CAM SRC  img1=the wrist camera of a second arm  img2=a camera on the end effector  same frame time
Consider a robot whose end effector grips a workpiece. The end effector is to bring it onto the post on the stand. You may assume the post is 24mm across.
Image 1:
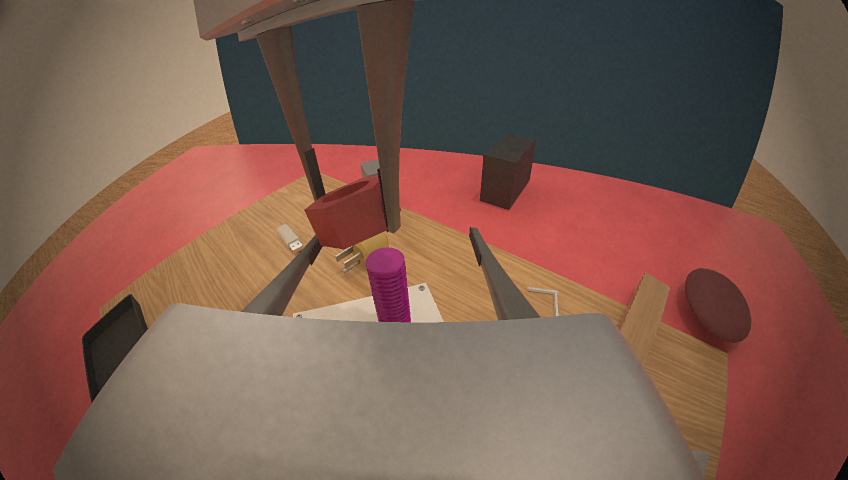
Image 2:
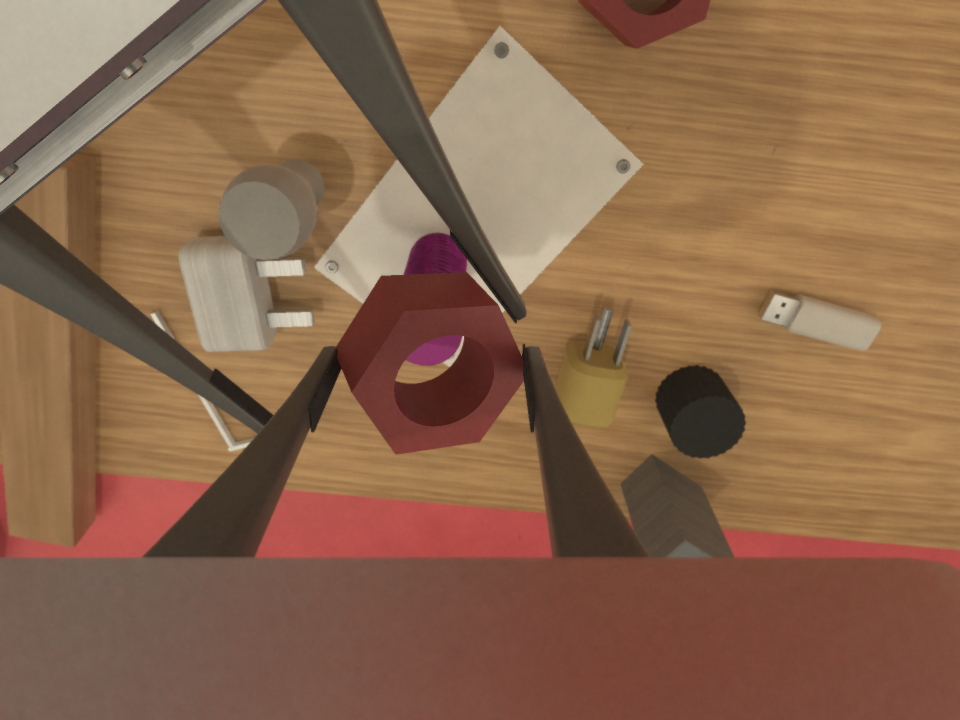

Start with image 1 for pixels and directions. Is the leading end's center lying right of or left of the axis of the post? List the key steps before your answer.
Leading end at (361, 228), post at (384, 259)
Gap along the axis ≈ 30.5 mm
Pushed straight on, it lands at (370, 271)
Its miss has a component of 16.6 px left
Scale that way ≈ 1.73 px/mm
Offset = 16.6 / 1.73 = 9.6 mm
Answer: left
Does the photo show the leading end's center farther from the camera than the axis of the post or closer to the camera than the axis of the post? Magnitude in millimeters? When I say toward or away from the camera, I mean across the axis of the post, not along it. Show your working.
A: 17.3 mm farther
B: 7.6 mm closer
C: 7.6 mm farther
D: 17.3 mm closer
Image 1: leading end at (361, 228), post at (384, 259)
Image 2: leading end at (419, 342), post at (425, 334)
Let g be the gap along the axis, d the offset away from image 1's camera, and s the offset to the right in image 1
s ≈ -9.6 mm
In image 1 it looks 17.1 mm out along the axis: 0.74 g + 0.68 d + 0.03 s = 17.1
In image 2 it looks -1.0 mm across the axis (right is positive): 0.83 d - 0.55 s = -1.0
Solving: g = 30.5 mm, d = -7.6 mm
Answer: B
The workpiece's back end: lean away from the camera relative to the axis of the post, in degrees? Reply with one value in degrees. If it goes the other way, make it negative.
+18
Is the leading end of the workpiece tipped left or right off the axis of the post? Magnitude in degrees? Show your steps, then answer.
Leading end at (361, 228)
20 mm back along its center line: (345, 191)
If it were straight, that would be at (355, 193)
The difference has a component of 9.5 px left
At about 2.1 px/mm, that's 9.5 / 2.1 = 4.5 mm
Its back end leans asin(4.5 / 20) = 13° that way, so its leading end points right
Answer: 13° right
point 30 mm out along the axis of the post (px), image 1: (378, 217)
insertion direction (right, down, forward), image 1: [0.03, 0.78, 0.62]
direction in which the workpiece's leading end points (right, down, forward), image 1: [0.32, 0.87, 0.38]
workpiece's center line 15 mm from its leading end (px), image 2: (438, 371)
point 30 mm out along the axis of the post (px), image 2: (416, 382)
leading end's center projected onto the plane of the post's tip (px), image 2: (428, 297)
